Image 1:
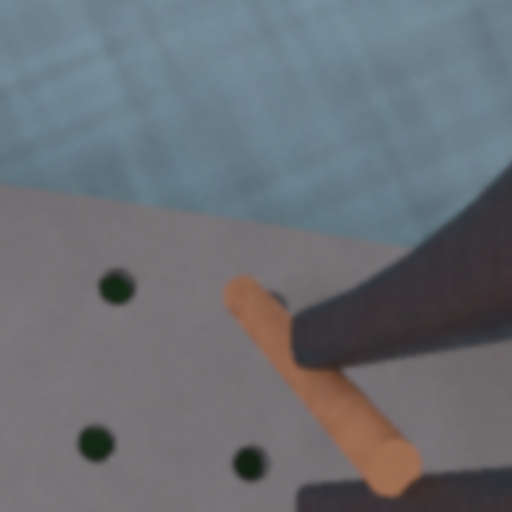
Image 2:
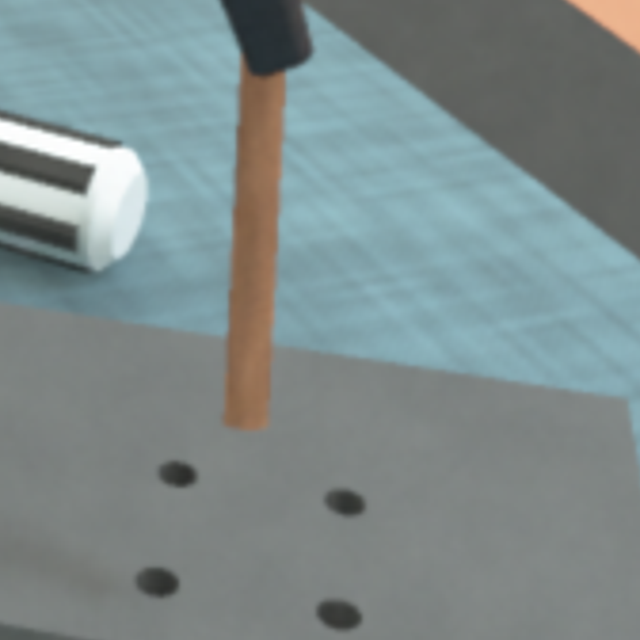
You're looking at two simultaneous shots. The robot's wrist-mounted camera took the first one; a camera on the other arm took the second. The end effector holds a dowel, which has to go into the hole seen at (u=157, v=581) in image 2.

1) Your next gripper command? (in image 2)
Tilt the dowel's tail end 6° right and 22° toward the camera, pivoting on its leading end. Move the dowel 7.4 mm left and 3.0 mm toward the camera. Then push it straight in.
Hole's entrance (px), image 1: [270, 309]
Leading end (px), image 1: [242, 295]
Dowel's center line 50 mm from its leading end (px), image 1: [350, 418]
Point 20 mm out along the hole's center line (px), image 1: [297, 284]
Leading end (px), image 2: [245, 424]
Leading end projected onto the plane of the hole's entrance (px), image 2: [219, 576]
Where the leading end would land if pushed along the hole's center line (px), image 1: [216, 323]
